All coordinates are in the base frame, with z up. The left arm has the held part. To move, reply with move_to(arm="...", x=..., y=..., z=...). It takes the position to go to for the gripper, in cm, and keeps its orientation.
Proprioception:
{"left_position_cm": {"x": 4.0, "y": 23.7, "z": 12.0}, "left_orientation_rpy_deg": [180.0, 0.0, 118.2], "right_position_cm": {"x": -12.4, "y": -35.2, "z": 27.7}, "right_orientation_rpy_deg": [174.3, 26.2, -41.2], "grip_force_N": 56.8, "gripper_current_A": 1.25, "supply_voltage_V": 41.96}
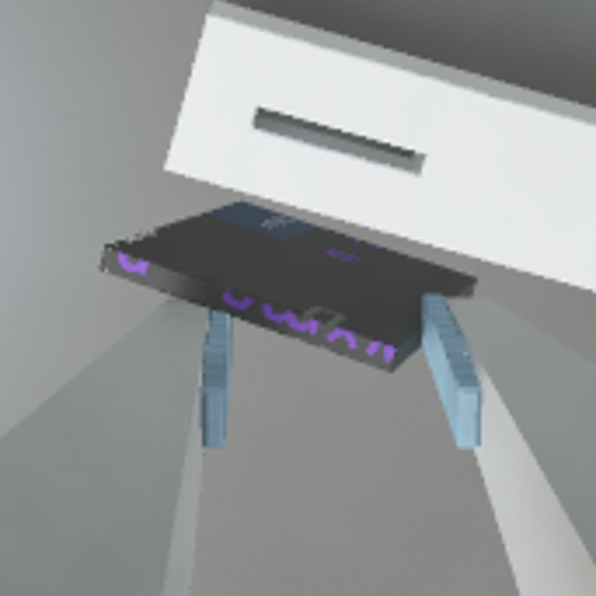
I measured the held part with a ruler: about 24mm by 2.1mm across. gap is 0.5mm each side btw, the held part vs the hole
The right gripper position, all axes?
{"x": -12.4, "y": -35.2, "z": 27.7}
